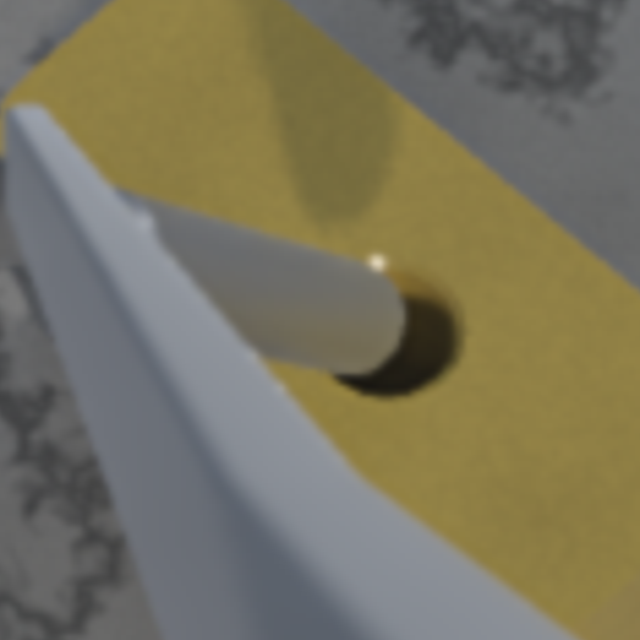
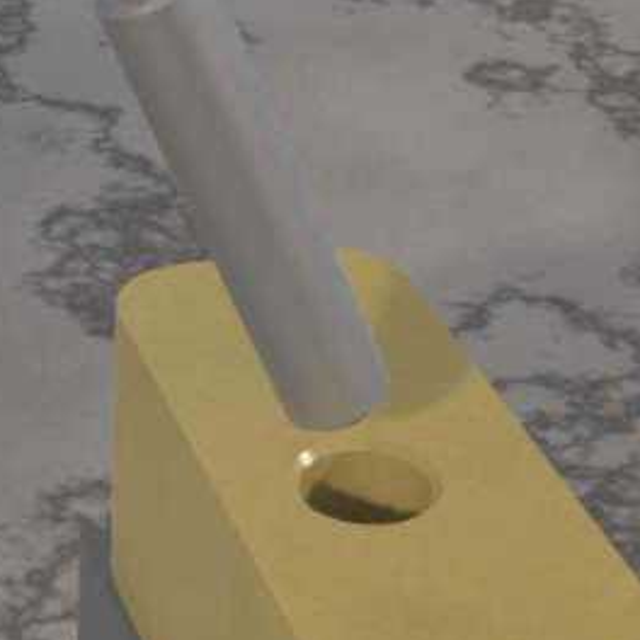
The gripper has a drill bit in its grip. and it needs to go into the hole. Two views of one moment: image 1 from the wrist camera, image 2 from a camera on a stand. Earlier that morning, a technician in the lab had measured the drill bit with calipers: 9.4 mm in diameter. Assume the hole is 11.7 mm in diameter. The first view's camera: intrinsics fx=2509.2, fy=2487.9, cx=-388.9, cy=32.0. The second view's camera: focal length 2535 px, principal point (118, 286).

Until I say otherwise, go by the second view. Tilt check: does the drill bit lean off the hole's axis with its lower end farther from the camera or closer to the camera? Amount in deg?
6.4° farther

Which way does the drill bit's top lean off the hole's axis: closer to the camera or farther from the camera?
closer

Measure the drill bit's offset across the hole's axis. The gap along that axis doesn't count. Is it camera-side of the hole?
Yes.
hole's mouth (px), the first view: (383, 329)
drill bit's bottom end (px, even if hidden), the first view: (352, 318)
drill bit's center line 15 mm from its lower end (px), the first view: (272, 298)
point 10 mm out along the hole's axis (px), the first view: (374, 285)
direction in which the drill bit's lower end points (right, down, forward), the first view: [0.63, 0.19, 0.75]
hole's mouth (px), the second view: (365, 480)
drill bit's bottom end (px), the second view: (340, 401)
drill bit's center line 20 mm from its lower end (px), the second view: (256, 217)
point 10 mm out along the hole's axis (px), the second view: (373, 383)
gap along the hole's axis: 9.0 mm
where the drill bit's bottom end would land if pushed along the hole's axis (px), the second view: (334, 488)
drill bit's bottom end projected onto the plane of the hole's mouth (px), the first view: (360, 357)

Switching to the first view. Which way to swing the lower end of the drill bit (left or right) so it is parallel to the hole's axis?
left

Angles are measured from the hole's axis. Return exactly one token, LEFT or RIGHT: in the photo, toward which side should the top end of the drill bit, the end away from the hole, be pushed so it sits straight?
RIGHT
